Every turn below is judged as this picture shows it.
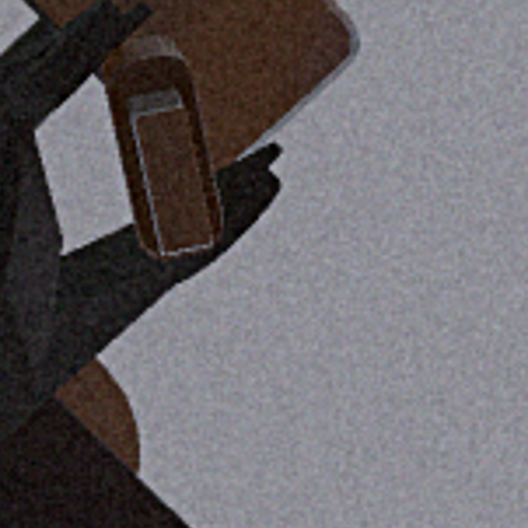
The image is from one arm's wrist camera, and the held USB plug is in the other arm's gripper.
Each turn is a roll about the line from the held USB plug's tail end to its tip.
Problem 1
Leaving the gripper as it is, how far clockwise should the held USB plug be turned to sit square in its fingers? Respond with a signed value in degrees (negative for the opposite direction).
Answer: -31
